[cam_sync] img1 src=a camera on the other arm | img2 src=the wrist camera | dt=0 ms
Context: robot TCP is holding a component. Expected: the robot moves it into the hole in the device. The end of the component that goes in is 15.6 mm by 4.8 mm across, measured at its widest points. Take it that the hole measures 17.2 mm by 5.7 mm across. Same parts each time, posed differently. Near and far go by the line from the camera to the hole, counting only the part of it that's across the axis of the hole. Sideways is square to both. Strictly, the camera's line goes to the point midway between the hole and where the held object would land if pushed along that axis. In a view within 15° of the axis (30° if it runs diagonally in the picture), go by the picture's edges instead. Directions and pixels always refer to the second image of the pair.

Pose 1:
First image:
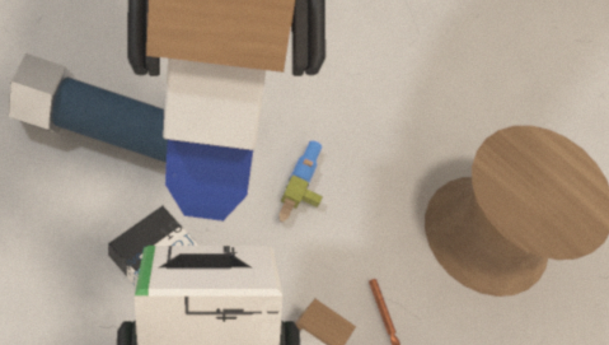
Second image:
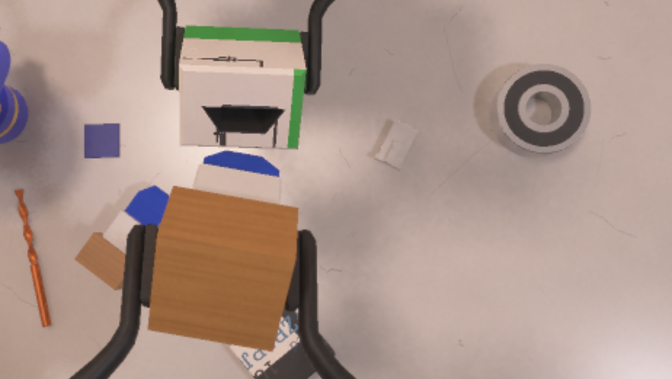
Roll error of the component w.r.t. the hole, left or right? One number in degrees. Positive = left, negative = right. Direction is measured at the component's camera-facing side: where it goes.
-6
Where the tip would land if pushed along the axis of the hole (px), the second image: (243, 141)
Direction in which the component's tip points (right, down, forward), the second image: [0.09, -0.56, 0.82]

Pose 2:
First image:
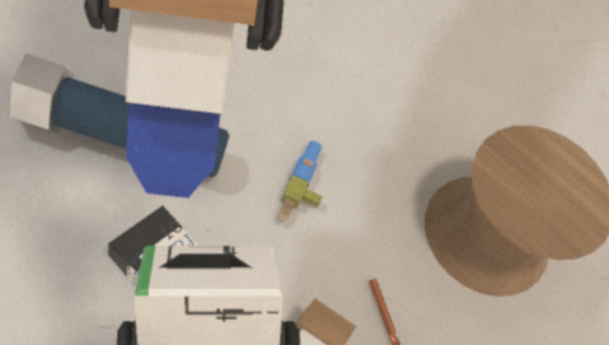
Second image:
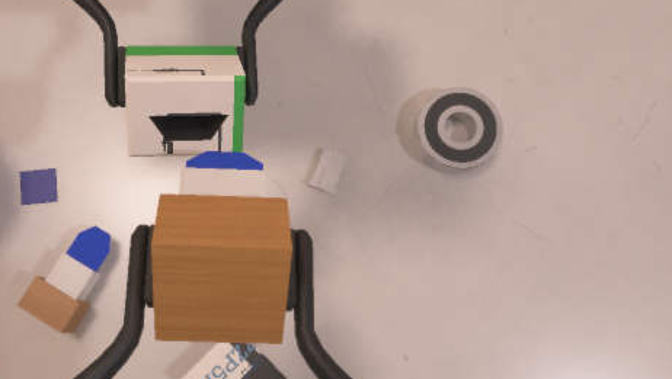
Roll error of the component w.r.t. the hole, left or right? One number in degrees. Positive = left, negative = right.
0
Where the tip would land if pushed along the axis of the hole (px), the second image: (219, 131)
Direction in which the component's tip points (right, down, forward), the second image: [-0.01, -0.57, 0.82]

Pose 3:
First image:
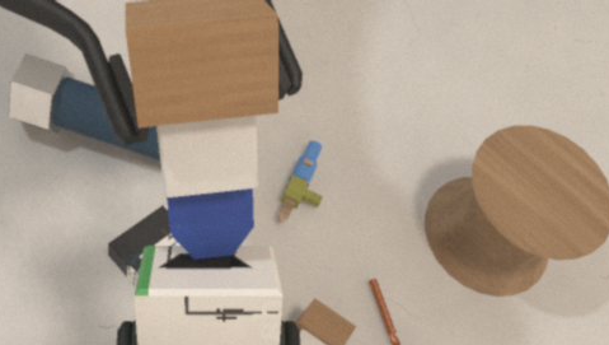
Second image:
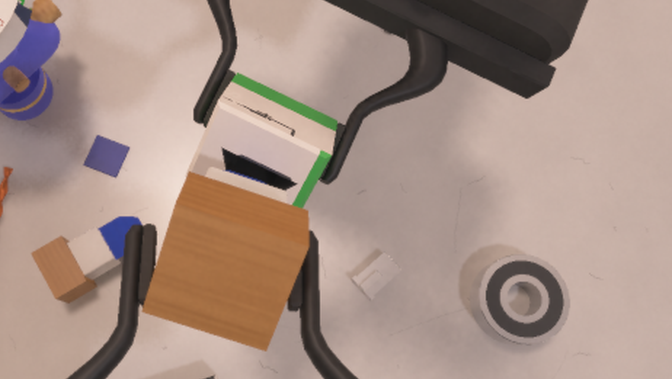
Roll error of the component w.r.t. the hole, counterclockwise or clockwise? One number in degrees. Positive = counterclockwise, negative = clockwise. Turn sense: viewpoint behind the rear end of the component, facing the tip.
+6
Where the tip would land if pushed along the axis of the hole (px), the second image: (244, 179)
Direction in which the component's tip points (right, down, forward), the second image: [0.08, -0.39, 0.92]
